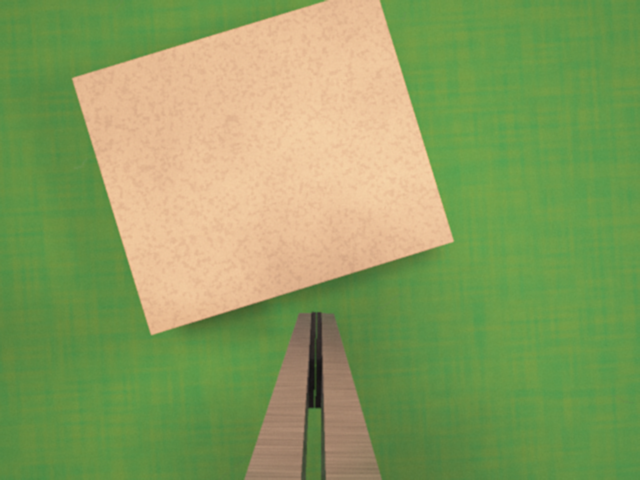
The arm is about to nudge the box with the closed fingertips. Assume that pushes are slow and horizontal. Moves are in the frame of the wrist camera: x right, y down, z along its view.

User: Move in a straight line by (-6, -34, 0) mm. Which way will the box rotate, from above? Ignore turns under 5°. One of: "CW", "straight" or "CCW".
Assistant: straight
